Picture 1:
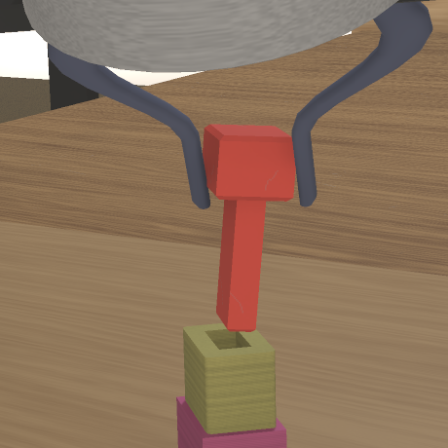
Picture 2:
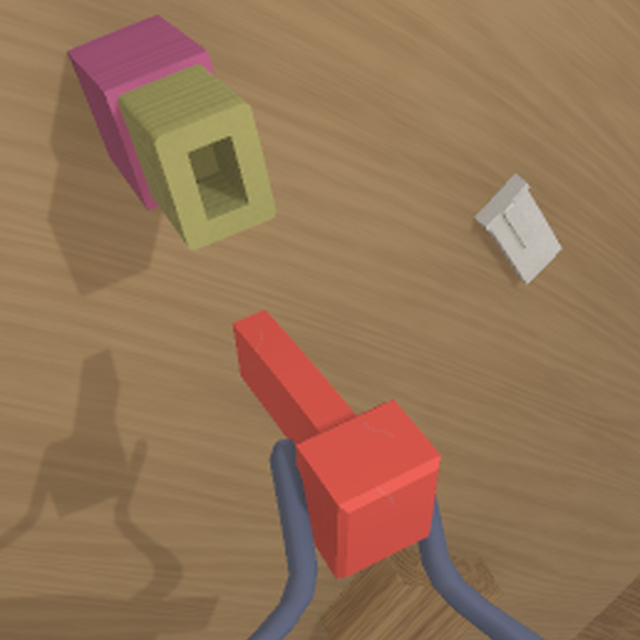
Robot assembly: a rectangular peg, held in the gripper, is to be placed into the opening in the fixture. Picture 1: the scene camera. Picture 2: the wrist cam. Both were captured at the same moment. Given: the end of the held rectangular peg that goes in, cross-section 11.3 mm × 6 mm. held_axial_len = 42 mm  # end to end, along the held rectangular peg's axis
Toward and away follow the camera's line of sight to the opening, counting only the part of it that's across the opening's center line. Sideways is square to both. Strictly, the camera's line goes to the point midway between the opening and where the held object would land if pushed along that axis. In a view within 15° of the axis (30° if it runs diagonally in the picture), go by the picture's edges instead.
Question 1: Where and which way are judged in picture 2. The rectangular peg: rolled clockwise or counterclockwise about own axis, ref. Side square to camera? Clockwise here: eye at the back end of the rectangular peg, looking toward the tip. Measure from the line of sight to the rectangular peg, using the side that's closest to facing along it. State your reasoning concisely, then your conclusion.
Across its tip, its midline runs from [238, 346] to [262, 335]
Square to the camera, that would run from [240, 350] to [261, 331]
So it's rolled about 24° clockwise
Final answer: Clockwise

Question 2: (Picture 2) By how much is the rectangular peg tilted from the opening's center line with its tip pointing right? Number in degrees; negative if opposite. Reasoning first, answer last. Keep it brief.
Tip at [250, 341]
30 mm back along its center line: [347, 463]
If it were straight, that would be at [329, 472]
The difference has a component of 20.1 px right
At about 7.07 px/mm, that's 20.1 / 7.07 = 2.8 mm
Its back end leans asin(2.8 / 30) = 5° that way, so its tip points left
Final answer: -5

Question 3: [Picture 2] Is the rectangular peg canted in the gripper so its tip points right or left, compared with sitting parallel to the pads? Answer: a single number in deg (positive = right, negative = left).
-8

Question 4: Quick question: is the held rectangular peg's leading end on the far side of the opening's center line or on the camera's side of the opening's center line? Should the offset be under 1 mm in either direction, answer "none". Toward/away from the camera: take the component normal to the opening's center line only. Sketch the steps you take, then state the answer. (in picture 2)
Picture 2: tip at [250, 341], opening at [219, 179]
Picture 1: tip at [235, 324], opening at [227, 338]
Let g be the gap along the axis, d the offset away from picture 2's camera, and s the offset to the right in picture 2
s ≈ -11.7 mm
In picture 2 it looks 22.6 mm out along the axis: 0.57 g + 0.82 d + 0.06 s = 22.6
In picture 1 it looks 3.0 mm out along the axis: 0.94 g - 0.28 d + 0.19 s = 3.0
Solving: g = 11.6 mm, d = 20.3 mm
Final answer: Far side

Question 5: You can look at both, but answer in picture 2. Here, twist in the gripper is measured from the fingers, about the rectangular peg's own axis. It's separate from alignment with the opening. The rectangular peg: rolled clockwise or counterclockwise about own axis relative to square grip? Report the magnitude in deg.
21° counterclockwise

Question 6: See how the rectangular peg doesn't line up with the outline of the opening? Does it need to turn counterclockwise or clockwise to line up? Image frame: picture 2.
counterclockwise

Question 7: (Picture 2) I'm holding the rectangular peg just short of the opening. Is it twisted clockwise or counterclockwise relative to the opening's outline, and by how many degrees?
Clockwise, 4 degrees.
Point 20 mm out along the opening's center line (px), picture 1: [225, 256]
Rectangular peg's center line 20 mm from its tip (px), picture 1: [242, 233]
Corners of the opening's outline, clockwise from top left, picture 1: [204, 331], [235, 328], [251, 346], [219, 349]
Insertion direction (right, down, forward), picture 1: [0.06, 0.97, 0.22]
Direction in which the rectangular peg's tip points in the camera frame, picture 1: [-0.03, 0.98, 0.21]
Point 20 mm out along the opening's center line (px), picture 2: [274, 243]
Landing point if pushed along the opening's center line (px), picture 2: [224, 300]
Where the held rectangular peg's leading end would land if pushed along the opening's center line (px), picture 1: [236, 376]

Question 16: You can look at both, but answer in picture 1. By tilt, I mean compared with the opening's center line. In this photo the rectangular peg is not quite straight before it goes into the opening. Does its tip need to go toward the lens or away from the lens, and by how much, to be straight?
Away from the lens, 2°

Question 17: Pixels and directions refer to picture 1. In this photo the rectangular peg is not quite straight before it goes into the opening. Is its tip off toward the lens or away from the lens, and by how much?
Toward the lens, 2°

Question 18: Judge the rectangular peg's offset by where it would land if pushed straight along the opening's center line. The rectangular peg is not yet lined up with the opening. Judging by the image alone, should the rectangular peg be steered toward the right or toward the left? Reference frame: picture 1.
Toward the left

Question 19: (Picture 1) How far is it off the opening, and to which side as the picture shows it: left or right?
1.7 mm to the right

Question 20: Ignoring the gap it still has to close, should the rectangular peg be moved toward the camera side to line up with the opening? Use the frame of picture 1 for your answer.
No

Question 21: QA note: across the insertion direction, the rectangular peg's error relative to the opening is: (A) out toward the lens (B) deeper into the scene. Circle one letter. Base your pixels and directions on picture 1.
A
